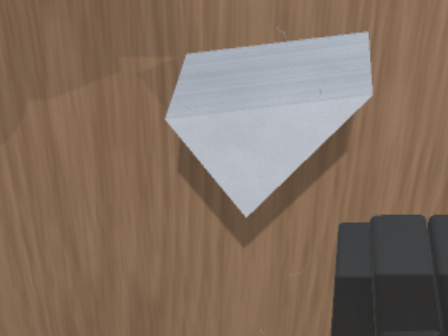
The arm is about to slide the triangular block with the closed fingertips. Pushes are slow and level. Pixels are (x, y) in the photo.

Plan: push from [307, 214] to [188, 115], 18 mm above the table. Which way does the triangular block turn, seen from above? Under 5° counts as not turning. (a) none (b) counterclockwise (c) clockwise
c
